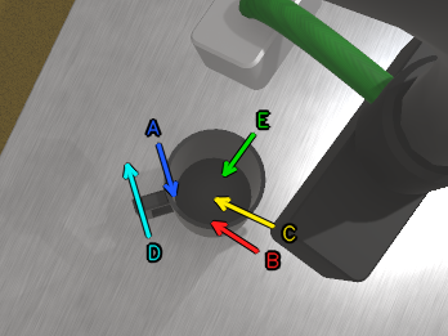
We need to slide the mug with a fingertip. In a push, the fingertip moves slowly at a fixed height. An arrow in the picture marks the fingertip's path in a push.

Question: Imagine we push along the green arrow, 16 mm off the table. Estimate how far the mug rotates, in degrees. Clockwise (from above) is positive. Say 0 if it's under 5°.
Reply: 0
